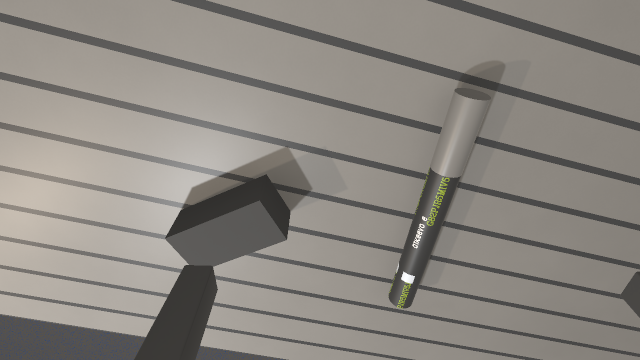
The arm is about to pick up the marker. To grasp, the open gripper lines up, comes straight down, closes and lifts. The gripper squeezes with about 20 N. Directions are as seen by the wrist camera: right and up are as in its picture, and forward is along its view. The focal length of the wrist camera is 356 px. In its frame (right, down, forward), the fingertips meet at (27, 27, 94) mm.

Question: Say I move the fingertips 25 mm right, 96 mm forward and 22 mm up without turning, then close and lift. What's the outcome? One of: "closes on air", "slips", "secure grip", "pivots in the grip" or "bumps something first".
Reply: secure grip

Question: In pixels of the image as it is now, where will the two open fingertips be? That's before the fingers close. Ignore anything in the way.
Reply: (314, 188) and (519, 191)

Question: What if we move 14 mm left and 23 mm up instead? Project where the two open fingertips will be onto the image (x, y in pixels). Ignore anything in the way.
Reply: (163, 191) and (575, 197)

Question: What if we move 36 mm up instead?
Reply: (215, 143) and (627, 148)

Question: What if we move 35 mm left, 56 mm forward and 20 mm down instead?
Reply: (171, 288) and (429, 292)

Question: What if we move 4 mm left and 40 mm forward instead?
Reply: (234, 249) and (524, 253)
